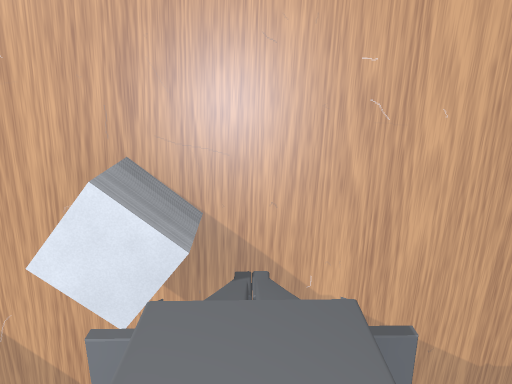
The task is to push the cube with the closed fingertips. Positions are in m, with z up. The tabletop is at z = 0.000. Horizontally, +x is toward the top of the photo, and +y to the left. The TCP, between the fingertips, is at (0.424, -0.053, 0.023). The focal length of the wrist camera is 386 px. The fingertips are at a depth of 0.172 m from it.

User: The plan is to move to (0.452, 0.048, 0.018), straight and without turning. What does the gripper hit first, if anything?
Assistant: The cube

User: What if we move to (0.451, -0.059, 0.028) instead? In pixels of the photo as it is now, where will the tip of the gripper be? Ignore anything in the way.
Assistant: (266, 233)

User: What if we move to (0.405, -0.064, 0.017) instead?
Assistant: (274, 314)

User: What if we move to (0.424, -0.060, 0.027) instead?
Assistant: (267, 288)
